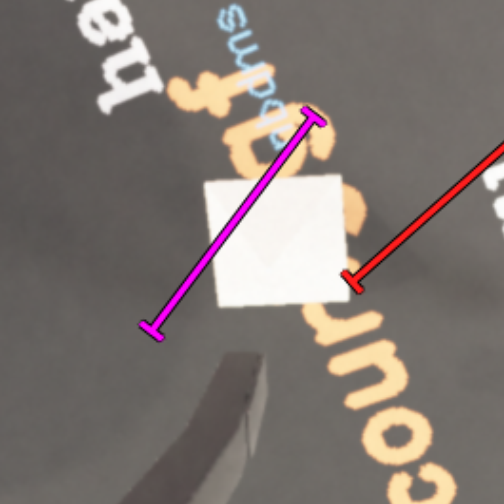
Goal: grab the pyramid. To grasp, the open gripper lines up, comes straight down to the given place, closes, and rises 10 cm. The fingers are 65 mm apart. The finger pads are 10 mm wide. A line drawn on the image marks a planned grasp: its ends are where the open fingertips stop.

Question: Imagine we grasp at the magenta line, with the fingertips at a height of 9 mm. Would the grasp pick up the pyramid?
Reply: No
